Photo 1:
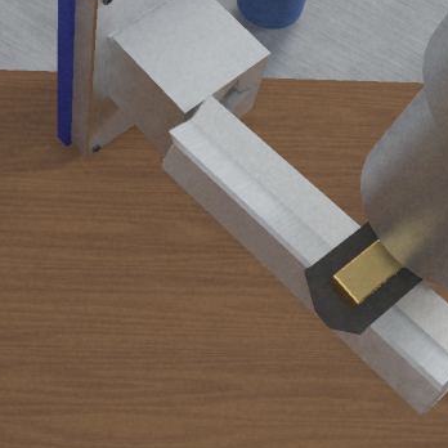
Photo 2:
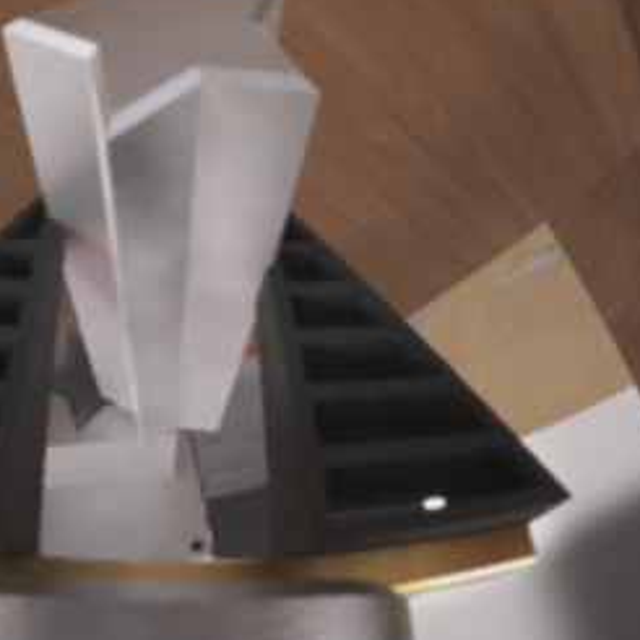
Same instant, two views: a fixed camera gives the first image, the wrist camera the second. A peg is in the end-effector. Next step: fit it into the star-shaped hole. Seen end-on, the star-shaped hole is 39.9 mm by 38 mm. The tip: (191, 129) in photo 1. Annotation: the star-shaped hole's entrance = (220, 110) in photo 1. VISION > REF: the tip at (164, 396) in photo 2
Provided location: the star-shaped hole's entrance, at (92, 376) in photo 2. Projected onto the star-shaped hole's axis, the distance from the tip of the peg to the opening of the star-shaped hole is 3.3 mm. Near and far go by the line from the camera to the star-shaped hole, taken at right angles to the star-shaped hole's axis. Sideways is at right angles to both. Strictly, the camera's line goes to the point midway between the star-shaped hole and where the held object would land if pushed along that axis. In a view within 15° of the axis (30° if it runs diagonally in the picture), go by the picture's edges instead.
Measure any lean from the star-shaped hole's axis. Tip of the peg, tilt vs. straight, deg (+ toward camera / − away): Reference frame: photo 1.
-5°

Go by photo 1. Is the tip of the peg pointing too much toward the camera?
No

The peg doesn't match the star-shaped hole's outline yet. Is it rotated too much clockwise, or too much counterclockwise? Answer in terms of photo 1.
It's rotated too much clockwise.

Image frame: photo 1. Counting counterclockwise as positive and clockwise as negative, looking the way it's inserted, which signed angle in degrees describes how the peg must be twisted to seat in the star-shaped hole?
8°

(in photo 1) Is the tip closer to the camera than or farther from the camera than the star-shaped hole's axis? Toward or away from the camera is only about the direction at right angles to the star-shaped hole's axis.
Closer

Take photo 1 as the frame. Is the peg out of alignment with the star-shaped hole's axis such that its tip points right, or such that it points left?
Left

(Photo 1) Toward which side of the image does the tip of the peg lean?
Left
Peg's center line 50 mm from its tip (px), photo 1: (278, 209)
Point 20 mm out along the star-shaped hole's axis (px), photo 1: (252, 142)
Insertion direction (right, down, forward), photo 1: [-0.63, -0.68, 0.36]
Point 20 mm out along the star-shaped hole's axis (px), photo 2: (86, 347)
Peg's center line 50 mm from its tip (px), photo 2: (165, 333)
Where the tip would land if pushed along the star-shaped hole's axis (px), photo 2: (164, 400)
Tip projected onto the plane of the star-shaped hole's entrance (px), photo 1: (185, 124)
